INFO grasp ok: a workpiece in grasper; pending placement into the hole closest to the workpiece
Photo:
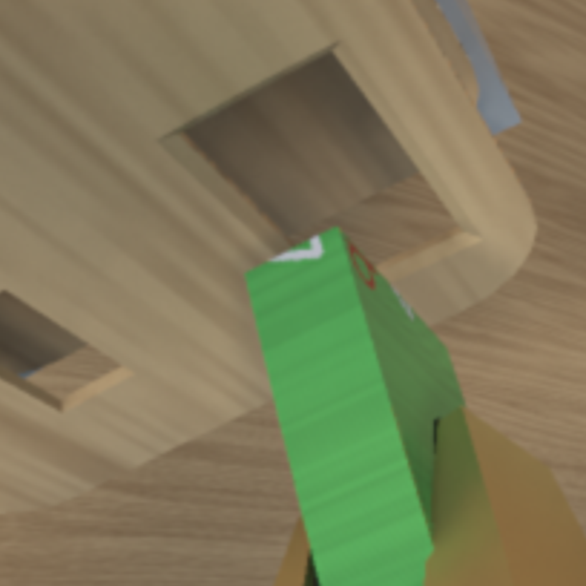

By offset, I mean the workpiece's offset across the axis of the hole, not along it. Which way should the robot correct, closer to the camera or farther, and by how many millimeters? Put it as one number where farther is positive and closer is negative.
-8.8 mm

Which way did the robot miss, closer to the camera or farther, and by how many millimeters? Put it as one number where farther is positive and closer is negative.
+8.8 mm

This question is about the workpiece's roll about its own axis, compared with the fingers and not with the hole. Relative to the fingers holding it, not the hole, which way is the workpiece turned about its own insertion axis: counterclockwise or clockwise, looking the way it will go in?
Clockwise

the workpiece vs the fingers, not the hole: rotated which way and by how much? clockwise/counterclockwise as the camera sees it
clockwise, 20°

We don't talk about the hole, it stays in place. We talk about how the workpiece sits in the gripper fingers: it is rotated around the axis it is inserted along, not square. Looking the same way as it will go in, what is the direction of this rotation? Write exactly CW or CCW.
CW

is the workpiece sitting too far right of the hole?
no

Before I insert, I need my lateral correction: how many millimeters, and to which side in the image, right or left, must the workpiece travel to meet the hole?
2.1 mm, right
